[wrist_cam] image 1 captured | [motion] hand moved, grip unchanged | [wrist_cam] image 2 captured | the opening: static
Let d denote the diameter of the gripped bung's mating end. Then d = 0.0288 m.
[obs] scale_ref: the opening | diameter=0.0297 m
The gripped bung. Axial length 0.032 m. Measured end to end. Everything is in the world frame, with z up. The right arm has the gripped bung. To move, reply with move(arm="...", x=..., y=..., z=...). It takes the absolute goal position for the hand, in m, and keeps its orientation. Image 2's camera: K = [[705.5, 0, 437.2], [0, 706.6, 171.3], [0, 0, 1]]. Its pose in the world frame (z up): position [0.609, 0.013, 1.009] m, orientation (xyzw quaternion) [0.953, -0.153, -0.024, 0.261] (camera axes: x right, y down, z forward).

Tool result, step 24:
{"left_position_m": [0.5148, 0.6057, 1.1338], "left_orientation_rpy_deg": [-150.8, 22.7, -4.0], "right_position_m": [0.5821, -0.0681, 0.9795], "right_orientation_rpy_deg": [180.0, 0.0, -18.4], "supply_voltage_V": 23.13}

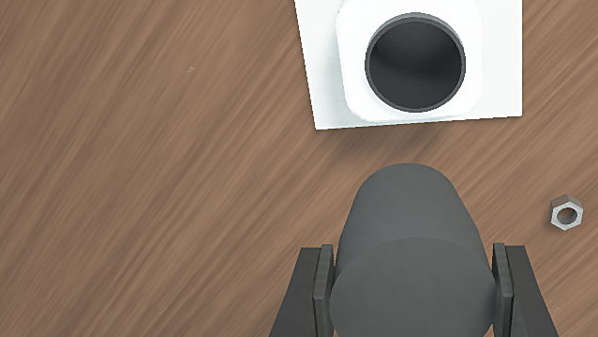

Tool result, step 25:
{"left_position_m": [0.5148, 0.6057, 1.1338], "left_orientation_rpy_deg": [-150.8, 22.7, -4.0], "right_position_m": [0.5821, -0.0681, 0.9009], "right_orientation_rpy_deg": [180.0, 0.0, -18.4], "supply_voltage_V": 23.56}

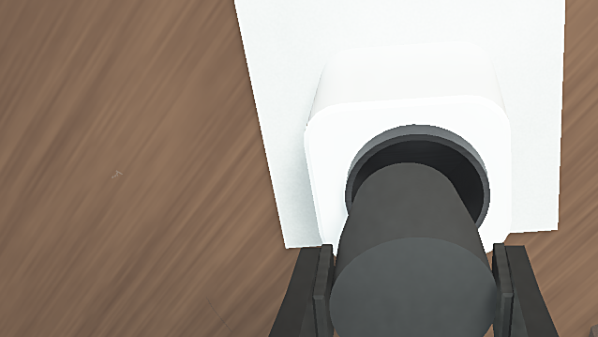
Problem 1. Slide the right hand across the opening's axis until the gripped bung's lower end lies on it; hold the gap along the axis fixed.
move(arm="right", x=0.5845, y=-0.0688, z=0.9009)
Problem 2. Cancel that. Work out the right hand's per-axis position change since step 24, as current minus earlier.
[0.0000, 0.0000, -0.0786]
